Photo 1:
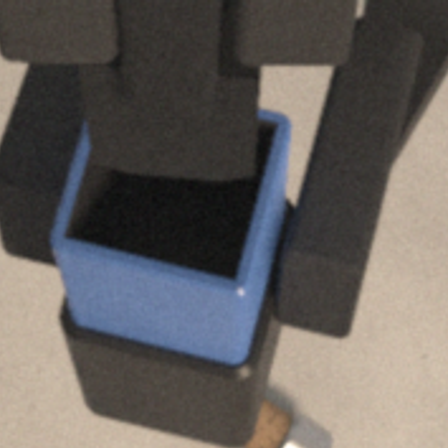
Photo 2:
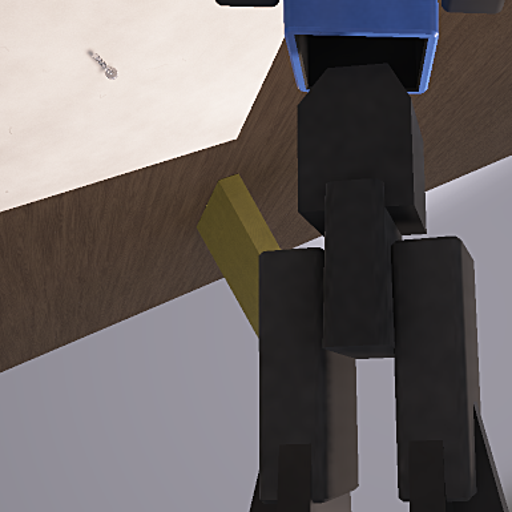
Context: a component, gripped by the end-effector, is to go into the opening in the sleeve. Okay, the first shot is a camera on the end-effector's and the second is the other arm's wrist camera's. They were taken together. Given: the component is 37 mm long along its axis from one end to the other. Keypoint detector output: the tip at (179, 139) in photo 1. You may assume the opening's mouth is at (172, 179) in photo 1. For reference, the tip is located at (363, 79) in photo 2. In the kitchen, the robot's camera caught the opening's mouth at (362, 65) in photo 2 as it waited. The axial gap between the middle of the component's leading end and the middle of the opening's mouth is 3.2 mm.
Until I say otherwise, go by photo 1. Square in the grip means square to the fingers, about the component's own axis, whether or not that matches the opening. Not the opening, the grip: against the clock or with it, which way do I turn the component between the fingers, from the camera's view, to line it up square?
against
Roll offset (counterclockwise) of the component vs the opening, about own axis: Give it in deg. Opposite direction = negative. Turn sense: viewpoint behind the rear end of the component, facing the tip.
11
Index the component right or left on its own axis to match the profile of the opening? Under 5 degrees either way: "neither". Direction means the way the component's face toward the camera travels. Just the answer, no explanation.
left
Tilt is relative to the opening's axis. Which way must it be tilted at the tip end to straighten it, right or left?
right
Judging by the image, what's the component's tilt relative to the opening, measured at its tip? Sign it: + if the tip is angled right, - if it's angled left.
-2°
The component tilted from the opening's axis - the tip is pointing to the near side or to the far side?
near side
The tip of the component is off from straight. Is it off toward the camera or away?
toward
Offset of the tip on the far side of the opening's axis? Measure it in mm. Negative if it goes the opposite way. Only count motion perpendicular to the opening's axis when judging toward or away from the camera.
2.4
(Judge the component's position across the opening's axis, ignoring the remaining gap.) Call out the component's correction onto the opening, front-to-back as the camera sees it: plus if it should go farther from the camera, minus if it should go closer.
-2.4 mm
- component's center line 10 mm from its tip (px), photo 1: (177, 72)
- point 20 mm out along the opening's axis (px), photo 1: (162, 56)
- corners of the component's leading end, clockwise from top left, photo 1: (140, 98), (223, 105), (218, 180), (133, 173)
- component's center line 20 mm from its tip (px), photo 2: (367, 222)
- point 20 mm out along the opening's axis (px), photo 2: (364, 206)
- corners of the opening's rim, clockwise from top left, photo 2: (297, 35), (425, 39), (416, 90), (308, 88)
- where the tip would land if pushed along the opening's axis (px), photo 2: (363, 57)
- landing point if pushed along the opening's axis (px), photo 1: (180, 156)
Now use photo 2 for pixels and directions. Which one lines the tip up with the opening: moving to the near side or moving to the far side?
far side
